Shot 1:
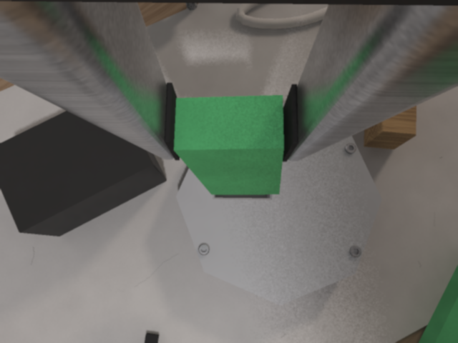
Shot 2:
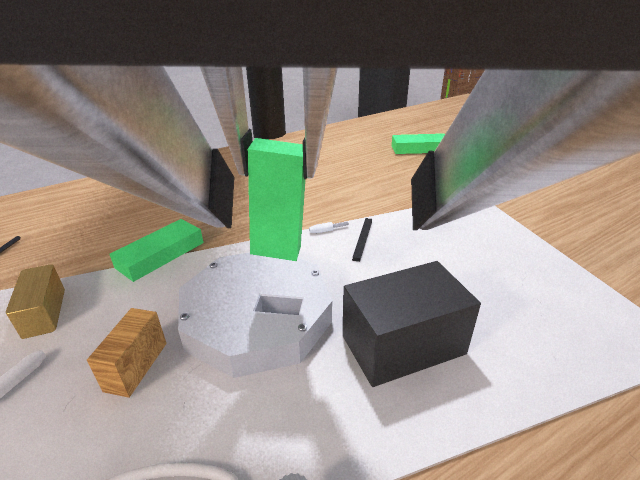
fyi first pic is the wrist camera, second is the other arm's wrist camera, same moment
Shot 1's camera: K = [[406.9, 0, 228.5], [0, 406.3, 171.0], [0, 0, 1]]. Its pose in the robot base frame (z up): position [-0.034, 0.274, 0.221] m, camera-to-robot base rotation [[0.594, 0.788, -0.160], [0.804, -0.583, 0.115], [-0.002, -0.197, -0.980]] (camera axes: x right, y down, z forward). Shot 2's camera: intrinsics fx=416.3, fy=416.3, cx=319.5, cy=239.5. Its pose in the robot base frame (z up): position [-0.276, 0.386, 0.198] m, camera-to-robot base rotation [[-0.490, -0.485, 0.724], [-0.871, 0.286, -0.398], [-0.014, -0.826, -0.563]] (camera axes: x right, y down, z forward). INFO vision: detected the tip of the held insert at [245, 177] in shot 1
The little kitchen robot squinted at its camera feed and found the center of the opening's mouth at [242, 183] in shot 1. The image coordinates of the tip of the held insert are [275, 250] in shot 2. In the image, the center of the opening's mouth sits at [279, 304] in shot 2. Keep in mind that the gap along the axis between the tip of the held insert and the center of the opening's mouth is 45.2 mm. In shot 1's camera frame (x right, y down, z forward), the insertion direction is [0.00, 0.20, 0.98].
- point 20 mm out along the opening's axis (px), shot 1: [243, 177]
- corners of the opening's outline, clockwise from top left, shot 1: [214, 168], [270, 169], [270, 198], [214, 197]
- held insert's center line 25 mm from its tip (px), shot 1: [241, 164]
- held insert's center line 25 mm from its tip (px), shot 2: [276, 220]
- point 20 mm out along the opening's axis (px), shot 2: [277, 283]
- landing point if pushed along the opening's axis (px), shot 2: [280, 299]
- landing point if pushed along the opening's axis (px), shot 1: [242, 191]

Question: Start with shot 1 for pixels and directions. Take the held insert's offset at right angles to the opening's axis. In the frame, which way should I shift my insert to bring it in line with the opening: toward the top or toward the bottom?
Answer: top

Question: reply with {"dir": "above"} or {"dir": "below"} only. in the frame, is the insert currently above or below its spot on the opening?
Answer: {"dir": "below"}

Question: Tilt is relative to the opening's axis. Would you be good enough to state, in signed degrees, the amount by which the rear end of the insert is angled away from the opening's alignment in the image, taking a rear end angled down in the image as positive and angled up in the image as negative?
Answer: -1.8°

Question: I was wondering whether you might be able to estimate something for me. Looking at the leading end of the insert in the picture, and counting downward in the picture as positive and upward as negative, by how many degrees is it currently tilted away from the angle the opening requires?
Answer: +1.8°

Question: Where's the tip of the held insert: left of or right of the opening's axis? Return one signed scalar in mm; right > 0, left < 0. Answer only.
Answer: 0.0

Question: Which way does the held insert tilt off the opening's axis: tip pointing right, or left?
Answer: right

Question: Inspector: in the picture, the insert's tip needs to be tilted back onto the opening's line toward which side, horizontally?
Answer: Left
